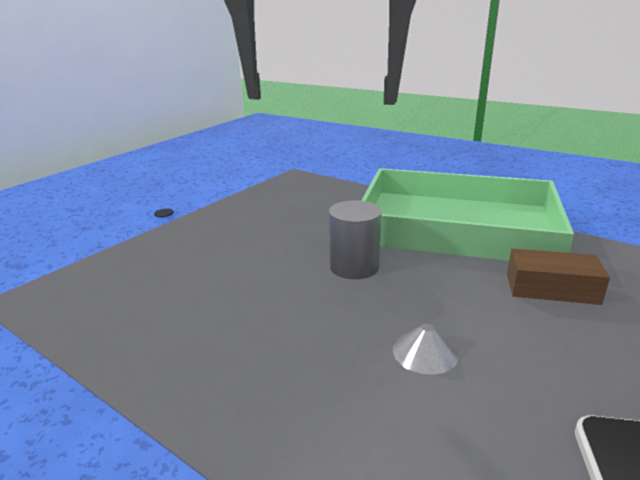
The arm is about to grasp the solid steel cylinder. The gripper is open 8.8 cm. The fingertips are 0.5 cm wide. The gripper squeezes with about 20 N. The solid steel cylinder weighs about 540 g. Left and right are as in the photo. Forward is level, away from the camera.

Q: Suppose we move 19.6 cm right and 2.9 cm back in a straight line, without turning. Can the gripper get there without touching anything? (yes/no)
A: yes
